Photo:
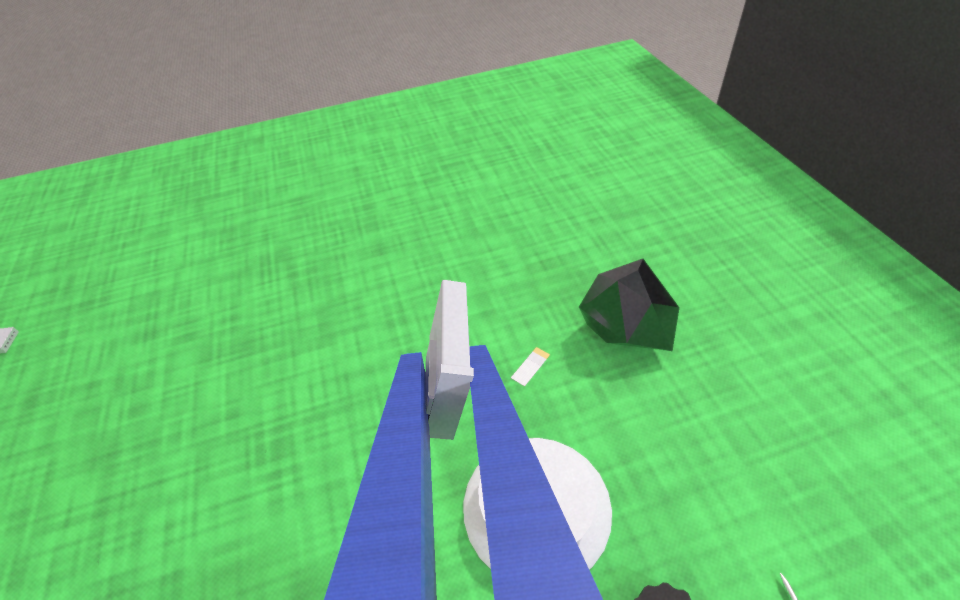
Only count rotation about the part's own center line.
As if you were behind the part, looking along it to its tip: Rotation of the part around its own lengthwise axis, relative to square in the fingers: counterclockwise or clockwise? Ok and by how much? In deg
clockwise, 16 degrees

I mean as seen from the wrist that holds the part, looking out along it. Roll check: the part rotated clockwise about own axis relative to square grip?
yes

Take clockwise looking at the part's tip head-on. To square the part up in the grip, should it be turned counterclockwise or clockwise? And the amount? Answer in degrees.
clockwise, 16 degrees

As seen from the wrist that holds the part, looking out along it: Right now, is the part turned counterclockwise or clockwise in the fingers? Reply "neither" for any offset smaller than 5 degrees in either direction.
clockwise
